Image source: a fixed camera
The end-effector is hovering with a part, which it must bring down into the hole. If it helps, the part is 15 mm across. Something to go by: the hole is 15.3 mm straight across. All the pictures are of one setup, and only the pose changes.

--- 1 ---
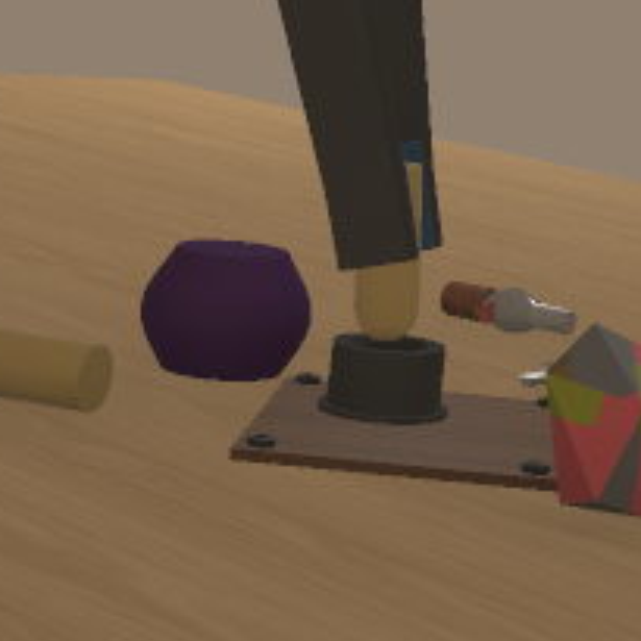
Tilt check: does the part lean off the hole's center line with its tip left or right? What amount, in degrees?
Right, 5°
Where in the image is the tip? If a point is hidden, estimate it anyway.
(386, 340)
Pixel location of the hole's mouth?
(389, 343)

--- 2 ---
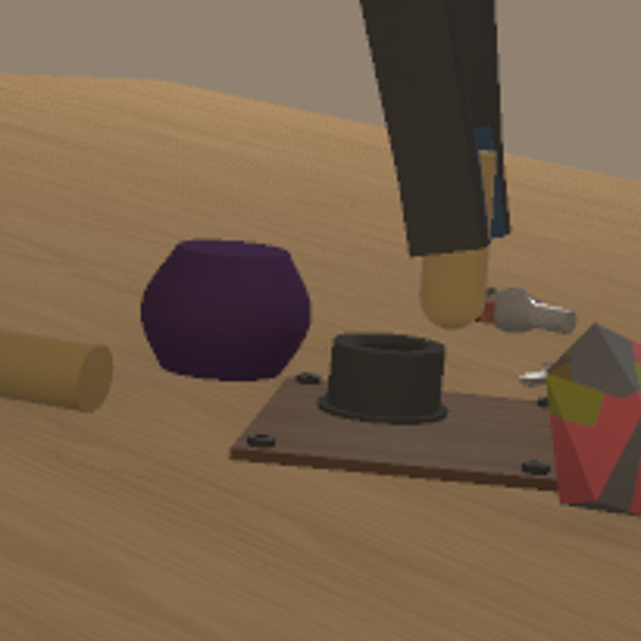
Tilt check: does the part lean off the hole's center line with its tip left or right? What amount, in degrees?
Right, 2°
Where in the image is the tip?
(450, 328)
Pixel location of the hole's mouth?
(389, 343)

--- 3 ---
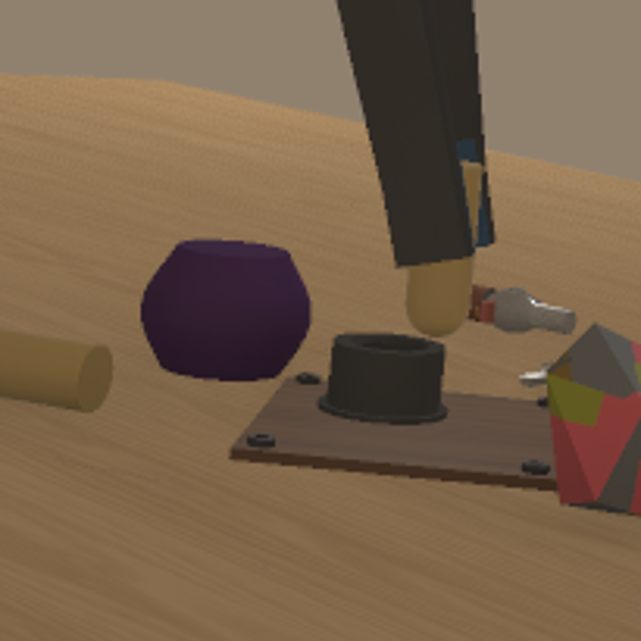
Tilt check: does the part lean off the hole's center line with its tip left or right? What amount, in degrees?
Right, 1°
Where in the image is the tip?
(434, 336)
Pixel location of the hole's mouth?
(389, 343)

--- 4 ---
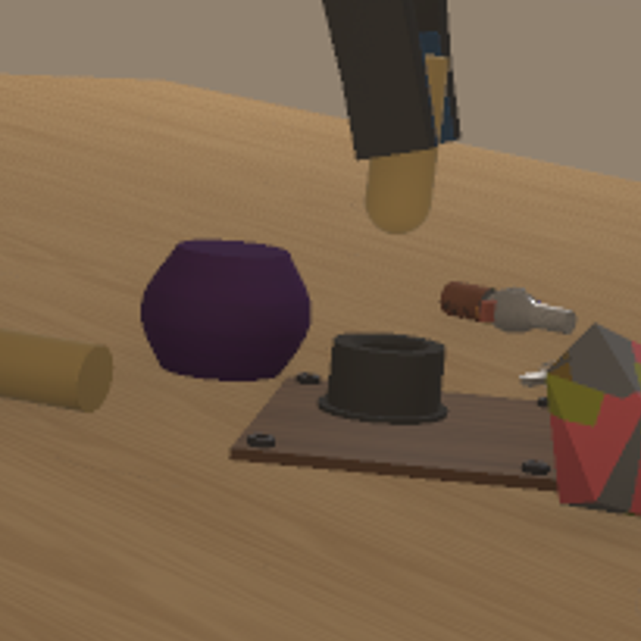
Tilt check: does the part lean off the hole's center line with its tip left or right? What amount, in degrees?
Left, 1°
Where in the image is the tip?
(394, 234)
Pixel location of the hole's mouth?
(389, 343)

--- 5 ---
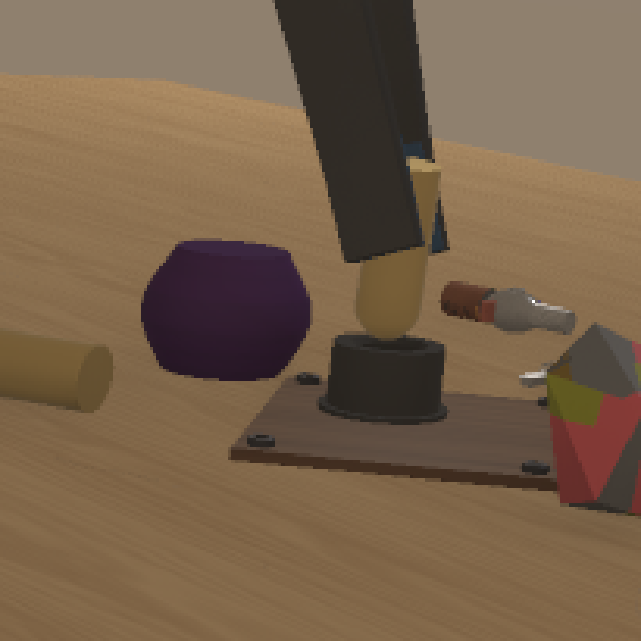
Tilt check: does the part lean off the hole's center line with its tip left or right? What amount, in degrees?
Left, 2°
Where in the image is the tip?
(383, 337)
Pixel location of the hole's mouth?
(389, 343)
